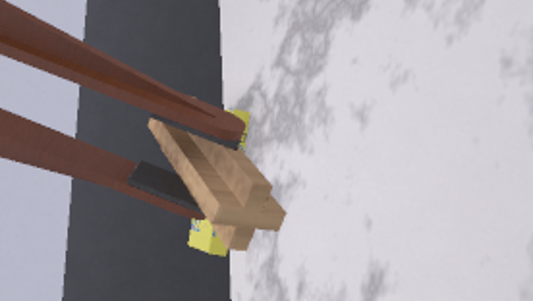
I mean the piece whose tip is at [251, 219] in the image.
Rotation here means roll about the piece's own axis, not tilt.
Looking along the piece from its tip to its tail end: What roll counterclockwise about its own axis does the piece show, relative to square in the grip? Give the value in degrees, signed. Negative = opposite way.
-0.2

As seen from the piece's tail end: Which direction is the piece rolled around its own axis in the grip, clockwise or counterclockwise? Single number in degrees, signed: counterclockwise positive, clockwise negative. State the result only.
+0.2
